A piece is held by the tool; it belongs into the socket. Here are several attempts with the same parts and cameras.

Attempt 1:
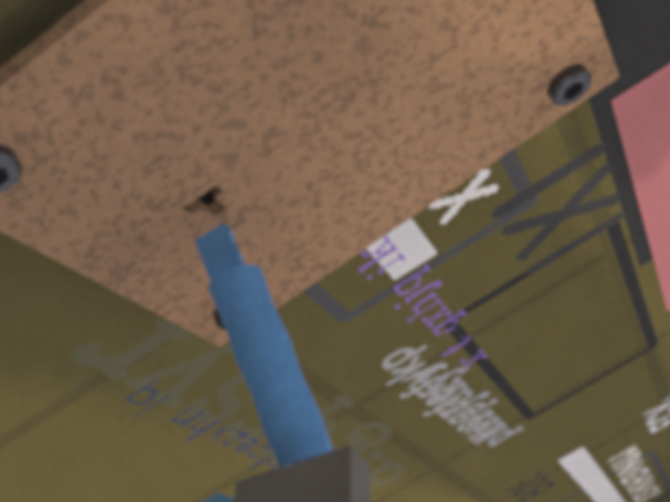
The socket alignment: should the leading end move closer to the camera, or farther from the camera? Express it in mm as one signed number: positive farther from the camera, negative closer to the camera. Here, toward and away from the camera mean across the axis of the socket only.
1.2
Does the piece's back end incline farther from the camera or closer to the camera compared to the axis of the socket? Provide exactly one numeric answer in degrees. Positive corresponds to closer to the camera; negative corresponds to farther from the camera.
-4
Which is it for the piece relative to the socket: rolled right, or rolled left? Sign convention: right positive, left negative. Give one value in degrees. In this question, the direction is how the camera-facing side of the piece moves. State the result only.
1
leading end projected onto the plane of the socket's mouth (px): x=201, y=201
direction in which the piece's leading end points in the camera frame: [-0.38, -0.88, 0.29]

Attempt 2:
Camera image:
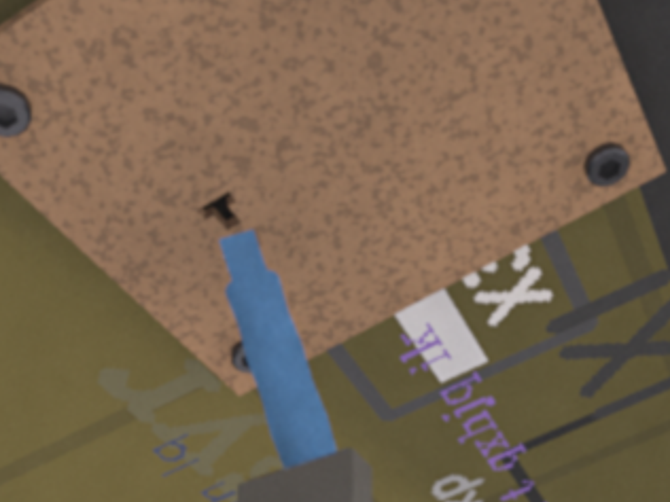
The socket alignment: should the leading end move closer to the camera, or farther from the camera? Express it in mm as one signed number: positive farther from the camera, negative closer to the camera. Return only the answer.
0.7
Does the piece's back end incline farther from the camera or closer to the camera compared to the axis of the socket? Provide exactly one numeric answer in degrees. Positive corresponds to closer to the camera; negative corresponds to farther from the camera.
-17
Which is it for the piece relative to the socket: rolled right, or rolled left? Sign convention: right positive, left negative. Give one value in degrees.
23
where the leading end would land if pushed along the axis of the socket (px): x=233, y=207
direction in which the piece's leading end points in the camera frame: [-0.32, -0.88, 0.36]

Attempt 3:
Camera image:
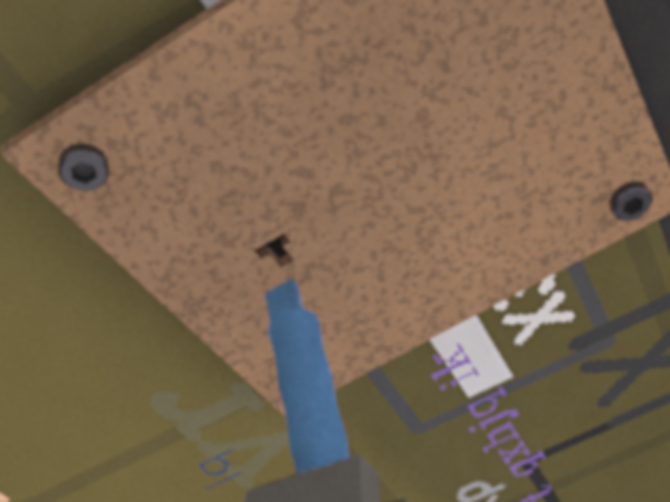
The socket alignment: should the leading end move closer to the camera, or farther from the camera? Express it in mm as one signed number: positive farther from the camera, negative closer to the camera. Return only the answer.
0.0
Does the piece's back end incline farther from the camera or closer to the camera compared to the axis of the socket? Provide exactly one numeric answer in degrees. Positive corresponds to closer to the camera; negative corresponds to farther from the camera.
0
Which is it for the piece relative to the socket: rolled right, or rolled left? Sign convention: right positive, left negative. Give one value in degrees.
0
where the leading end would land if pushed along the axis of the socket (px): x=278, y=253
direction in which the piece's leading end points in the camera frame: [-0.20, -0.76, 0.62]
